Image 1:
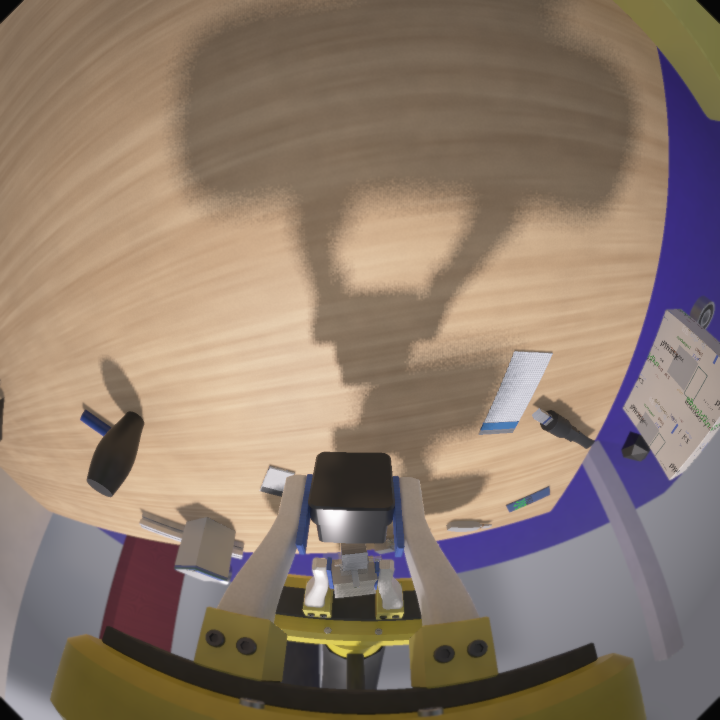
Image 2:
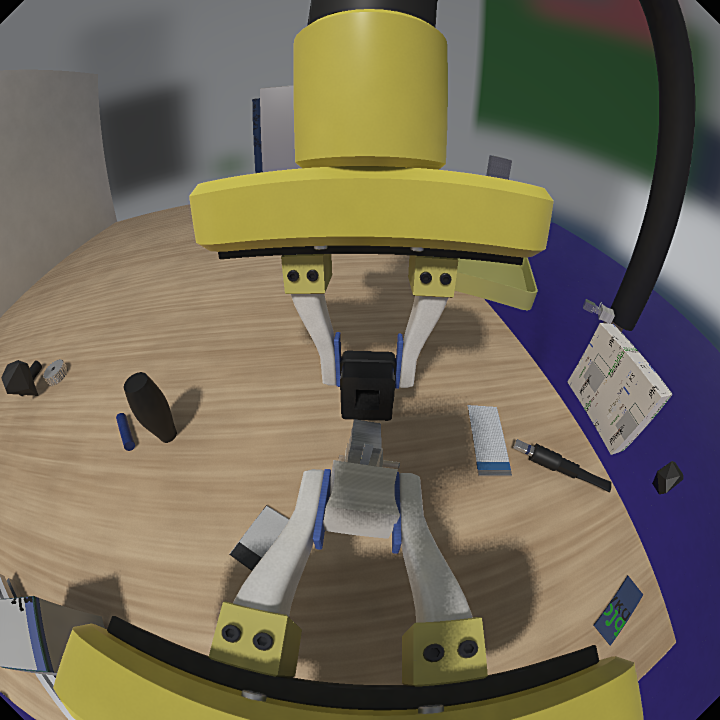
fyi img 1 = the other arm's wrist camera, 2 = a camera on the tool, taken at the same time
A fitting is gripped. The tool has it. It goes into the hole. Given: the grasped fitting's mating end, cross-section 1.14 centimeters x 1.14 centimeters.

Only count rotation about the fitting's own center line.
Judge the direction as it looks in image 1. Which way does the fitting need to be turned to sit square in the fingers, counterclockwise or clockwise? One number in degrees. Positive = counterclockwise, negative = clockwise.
-9

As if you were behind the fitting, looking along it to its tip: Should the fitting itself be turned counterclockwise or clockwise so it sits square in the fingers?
counterclockwise
